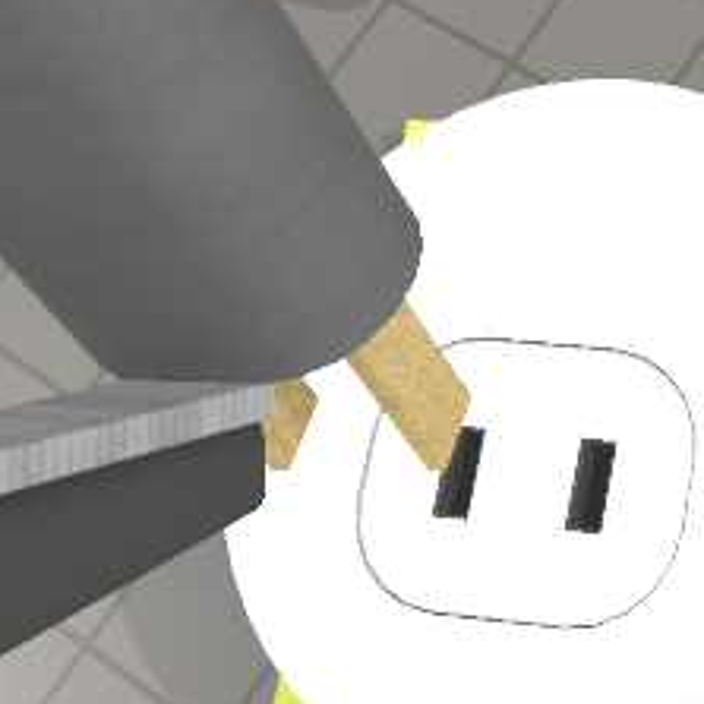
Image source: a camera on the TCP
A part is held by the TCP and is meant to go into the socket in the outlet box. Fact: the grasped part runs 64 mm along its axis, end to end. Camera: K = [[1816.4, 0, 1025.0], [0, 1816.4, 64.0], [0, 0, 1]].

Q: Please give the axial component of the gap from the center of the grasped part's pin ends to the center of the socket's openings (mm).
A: 31 mm
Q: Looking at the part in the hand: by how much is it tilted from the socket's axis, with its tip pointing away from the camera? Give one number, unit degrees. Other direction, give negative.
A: -11
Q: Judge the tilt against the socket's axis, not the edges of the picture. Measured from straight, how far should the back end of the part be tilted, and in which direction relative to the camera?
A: 11°, toward the camera
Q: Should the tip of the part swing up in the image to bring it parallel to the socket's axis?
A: Yes
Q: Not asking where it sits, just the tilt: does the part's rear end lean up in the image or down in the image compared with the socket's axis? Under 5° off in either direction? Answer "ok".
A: Up
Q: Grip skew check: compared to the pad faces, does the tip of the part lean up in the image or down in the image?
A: Down
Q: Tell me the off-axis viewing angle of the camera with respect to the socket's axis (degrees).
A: 23°
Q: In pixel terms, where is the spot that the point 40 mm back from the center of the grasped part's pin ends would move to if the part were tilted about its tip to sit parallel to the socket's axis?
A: (44, 329)
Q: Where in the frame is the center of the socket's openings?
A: (524, 478)
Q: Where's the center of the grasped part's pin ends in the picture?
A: (374, 436)
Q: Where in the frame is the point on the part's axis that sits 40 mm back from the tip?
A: (92, 70)
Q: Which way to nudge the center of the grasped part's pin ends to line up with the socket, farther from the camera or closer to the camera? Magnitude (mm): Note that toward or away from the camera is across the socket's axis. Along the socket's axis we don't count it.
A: Farther, 1 mm
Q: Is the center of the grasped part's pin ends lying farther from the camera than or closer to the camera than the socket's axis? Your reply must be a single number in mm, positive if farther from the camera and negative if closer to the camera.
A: -1
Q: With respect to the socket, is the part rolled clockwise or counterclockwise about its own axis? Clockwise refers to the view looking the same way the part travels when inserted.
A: Counterclockwise
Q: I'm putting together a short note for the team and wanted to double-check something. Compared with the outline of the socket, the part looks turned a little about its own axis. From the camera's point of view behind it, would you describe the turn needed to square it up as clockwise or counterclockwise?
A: Clockwise
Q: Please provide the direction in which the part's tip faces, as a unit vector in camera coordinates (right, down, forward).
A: [0.17, 0.69, 0.70]
